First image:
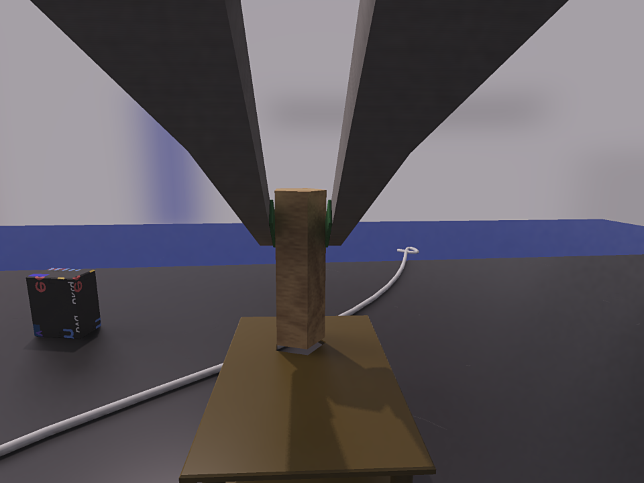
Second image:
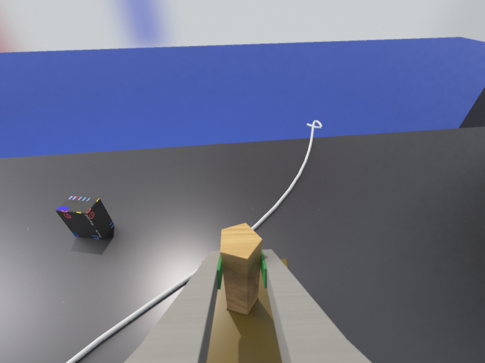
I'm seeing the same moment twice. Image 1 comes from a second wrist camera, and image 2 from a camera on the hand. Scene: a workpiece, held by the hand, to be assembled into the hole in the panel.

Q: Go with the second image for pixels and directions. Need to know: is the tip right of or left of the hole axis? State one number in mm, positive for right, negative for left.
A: 0.0

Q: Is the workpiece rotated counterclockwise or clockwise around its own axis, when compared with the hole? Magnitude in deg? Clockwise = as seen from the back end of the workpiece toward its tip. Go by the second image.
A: 0.0 deg

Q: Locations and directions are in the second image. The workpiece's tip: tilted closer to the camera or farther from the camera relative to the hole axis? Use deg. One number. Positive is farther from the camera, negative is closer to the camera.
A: 0.0

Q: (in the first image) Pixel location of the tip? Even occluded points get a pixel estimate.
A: (298, 337)

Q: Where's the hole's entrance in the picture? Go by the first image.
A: (298, 342)

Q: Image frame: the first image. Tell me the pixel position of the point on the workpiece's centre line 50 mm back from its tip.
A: (298, 194)

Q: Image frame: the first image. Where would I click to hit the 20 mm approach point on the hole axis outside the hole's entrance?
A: (298, 288)

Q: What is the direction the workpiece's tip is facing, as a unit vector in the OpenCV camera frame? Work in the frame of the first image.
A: [-0.01, 0.98, 0.20]

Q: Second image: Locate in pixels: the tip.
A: (241, 297)

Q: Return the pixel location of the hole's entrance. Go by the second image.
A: (241, 299)

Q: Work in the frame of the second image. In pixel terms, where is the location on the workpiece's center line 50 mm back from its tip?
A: (239, 242)

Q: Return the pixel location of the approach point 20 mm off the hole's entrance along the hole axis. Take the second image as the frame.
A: (240, 281)

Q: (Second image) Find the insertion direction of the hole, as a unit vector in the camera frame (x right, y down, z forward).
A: [0.01, 0.77, 0.64]

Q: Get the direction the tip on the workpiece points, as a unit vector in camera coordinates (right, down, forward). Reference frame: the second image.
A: [0.01, 0.77, 0.64]

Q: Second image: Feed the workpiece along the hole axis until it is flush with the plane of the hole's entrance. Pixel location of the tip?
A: (241, 299)

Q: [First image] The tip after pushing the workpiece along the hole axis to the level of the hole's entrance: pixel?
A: (298, 342)
